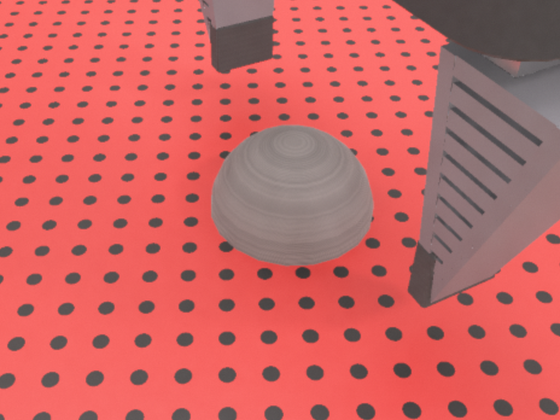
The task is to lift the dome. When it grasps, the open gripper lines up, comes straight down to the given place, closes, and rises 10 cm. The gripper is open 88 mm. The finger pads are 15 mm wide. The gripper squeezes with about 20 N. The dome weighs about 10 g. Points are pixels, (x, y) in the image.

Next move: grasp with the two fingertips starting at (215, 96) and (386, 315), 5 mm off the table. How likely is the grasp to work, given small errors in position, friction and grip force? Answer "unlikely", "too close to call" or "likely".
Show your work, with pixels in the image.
Way in: clear.
The fingers overlap it by 15 mm from their tips.
Width at the pads: 38 mm
Once gripped, the pads press on it about 15° from head-on.
Weight: about 10 g
Center of mass: (292, 182), 0 mm horizontally from the middle of where it's gripped
The pads can hold that.
Answer: likely
